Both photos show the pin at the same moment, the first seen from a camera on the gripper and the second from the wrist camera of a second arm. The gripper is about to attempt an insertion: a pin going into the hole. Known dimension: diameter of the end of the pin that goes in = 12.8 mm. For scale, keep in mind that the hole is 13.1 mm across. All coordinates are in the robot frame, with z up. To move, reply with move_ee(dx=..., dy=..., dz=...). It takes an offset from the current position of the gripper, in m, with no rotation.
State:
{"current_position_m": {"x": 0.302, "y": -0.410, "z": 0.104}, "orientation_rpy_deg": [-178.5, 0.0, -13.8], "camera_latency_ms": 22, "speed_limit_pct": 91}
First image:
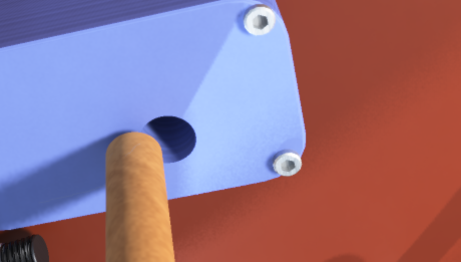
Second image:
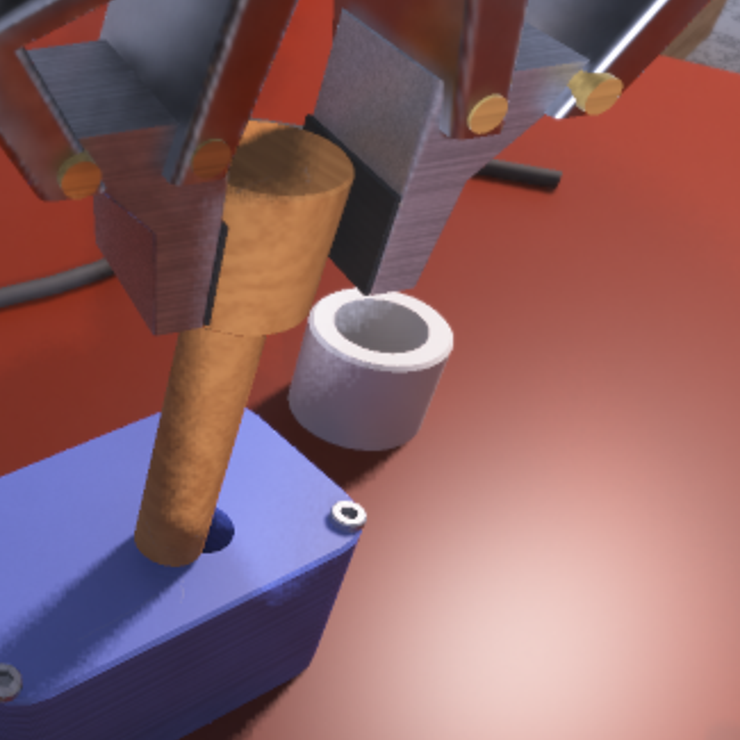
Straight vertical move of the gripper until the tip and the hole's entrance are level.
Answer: move_ee(dx=0.000, dy=0.000, dz=-0.002)
